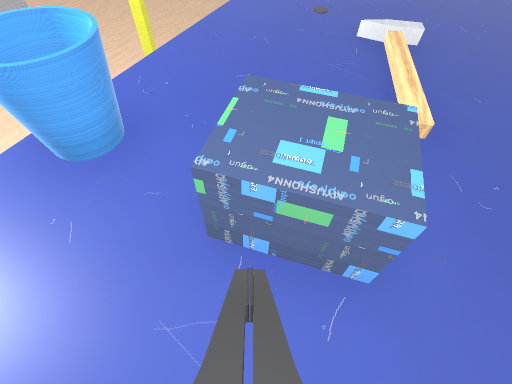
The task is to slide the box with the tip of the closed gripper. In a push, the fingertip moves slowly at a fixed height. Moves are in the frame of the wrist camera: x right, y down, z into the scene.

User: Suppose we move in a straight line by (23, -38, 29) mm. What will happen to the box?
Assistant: It slides along with almost no turn.

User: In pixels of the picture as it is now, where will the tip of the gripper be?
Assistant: (293, 187)

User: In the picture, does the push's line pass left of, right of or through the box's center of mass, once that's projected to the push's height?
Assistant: Through it

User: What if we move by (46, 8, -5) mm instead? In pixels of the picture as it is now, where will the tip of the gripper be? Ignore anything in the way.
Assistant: (361, 297)
